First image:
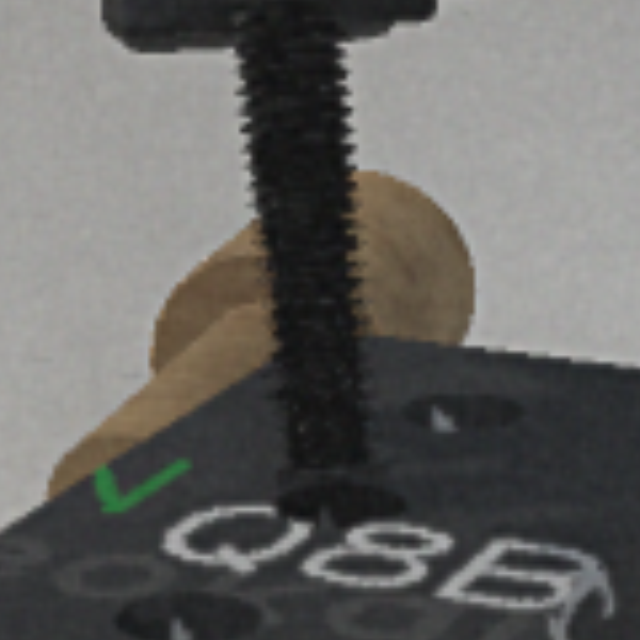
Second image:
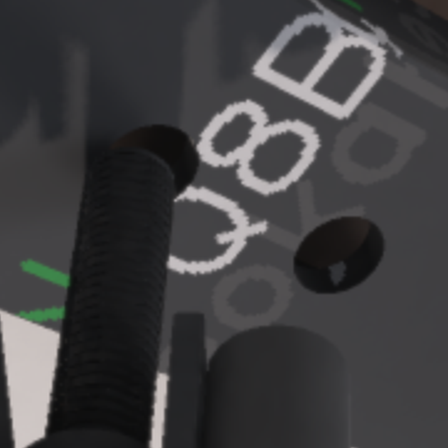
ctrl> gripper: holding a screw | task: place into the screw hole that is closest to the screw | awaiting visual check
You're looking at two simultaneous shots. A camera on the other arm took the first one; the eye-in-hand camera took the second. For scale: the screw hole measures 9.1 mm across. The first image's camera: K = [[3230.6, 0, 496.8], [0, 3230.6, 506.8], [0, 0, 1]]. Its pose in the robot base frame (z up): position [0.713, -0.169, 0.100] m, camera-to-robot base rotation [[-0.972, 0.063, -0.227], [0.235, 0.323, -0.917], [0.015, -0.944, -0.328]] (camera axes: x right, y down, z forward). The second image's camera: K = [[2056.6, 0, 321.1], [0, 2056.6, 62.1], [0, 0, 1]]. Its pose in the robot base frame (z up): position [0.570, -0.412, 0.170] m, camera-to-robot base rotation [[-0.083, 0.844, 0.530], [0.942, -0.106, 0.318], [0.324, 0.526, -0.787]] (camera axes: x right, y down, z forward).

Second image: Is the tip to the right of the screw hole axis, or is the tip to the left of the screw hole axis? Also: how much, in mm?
2 mm left

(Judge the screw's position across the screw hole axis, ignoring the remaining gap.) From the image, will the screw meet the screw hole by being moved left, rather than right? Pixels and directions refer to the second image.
No

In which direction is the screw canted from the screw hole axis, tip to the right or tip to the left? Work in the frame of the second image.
right
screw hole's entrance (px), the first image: [339, 505]
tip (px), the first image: [331, 477]
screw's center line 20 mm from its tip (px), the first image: [302, 181]
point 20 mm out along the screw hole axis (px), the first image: [339, 214]
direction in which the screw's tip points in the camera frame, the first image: [0.09, 1.00, 0.02]
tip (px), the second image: [130, 181]
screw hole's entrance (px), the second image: [149, 167]
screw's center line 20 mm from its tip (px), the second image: [110, 336]
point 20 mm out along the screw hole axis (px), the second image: [214, 310]
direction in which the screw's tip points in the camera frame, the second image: [0.00, -0.56, 0.83]
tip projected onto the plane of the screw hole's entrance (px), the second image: [126, 172]
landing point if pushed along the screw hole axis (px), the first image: [331, 495]

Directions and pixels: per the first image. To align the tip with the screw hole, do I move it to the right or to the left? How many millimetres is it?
1 mm right

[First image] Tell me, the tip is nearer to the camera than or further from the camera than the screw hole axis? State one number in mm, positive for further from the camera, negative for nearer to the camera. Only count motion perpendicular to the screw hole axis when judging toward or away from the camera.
2

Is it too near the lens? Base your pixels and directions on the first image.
No
